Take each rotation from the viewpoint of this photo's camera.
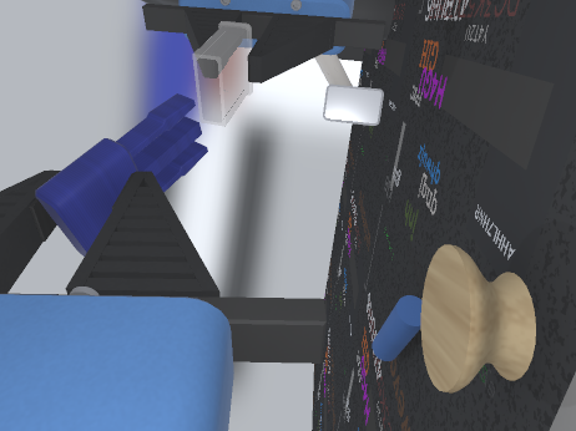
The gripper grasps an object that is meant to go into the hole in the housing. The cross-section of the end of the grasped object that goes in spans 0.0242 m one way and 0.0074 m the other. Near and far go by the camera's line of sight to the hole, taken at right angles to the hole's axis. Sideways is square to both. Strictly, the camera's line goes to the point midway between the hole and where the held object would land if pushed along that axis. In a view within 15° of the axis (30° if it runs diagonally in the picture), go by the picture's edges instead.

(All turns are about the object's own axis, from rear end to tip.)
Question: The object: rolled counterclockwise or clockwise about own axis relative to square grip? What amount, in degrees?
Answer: 5.8° counterclockwise

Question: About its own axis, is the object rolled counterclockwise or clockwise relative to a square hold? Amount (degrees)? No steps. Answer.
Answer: 5.8° counterclockwise
